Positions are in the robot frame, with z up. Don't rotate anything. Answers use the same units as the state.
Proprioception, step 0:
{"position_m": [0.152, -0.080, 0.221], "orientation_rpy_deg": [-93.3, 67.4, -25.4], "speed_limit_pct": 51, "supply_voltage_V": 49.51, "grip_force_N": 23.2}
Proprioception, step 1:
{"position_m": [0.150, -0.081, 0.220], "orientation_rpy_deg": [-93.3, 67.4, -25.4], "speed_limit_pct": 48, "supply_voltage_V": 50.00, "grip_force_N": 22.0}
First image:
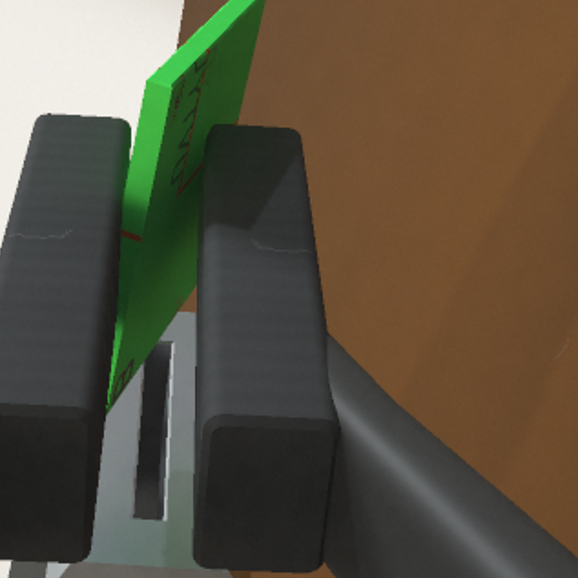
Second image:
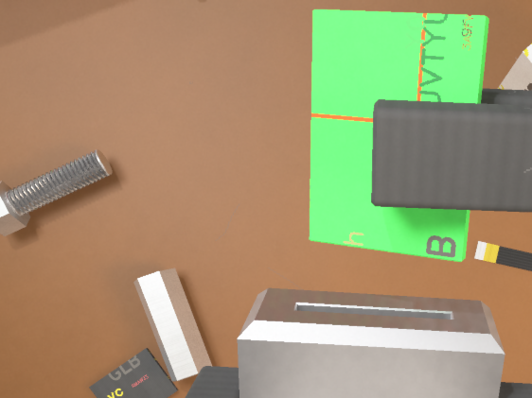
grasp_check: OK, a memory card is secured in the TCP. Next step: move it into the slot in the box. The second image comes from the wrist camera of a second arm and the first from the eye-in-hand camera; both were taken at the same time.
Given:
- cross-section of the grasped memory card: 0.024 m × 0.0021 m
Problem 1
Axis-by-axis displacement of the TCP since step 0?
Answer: [-0.002, -0.001, -0.001]
